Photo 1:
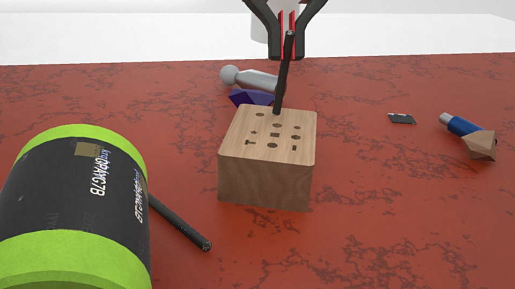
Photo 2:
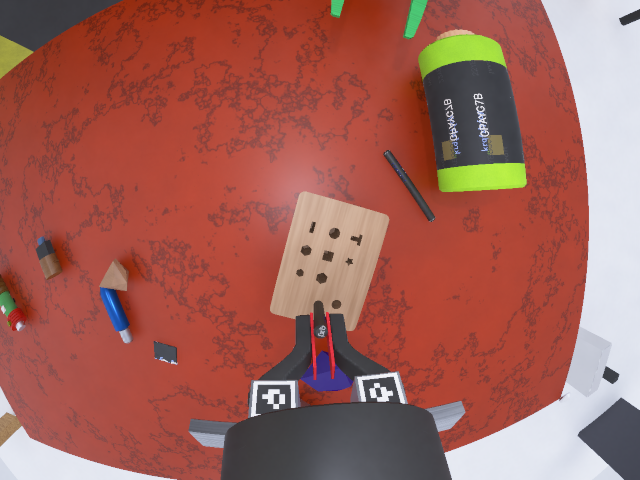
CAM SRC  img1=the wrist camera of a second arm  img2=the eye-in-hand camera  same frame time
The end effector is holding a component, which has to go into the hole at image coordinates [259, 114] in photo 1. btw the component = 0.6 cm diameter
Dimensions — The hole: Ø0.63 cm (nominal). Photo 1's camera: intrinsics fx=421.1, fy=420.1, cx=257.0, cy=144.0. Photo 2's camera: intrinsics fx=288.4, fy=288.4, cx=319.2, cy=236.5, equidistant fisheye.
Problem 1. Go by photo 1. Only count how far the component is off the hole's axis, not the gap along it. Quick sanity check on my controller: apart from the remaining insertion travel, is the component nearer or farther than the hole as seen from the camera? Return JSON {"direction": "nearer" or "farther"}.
{"direction": "farther"}

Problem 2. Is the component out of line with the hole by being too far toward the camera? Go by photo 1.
No

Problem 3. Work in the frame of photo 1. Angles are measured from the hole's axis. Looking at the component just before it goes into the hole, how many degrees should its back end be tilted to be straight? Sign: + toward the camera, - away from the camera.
-10°

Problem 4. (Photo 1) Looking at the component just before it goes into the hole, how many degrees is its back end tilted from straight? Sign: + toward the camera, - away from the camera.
+10°

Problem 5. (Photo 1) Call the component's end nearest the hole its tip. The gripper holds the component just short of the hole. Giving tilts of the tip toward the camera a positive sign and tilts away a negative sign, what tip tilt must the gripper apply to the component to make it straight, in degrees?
+10°

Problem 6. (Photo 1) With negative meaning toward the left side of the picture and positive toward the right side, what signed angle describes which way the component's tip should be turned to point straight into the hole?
+4°

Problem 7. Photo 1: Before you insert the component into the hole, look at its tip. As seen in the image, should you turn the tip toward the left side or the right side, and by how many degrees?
The right side, 4 degrees

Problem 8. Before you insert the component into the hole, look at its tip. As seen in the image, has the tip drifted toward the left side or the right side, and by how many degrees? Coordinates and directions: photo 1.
The left side, 4 degrees

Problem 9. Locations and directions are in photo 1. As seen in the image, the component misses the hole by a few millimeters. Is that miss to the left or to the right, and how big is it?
To the right, 11.3 mm

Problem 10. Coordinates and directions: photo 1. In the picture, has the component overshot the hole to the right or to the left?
It has overshot to the right.
